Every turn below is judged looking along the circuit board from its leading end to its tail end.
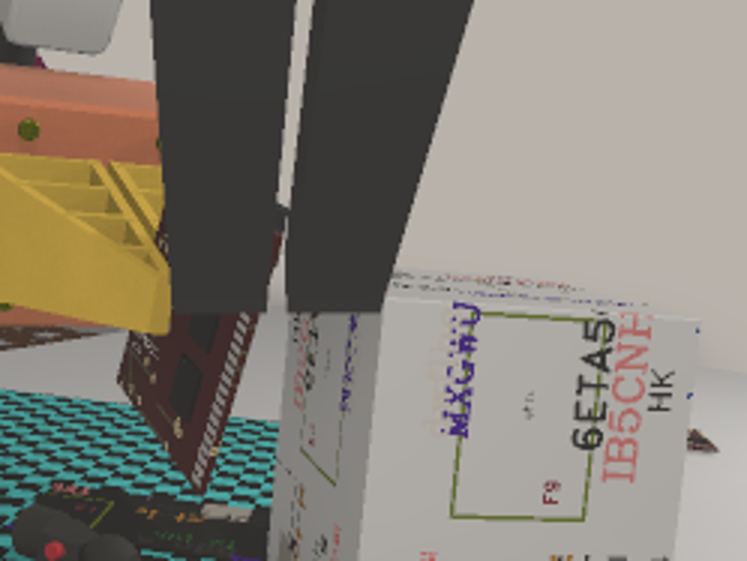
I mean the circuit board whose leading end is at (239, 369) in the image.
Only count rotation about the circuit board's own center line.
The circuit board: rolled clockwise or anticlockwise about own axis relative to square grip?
Clockwise
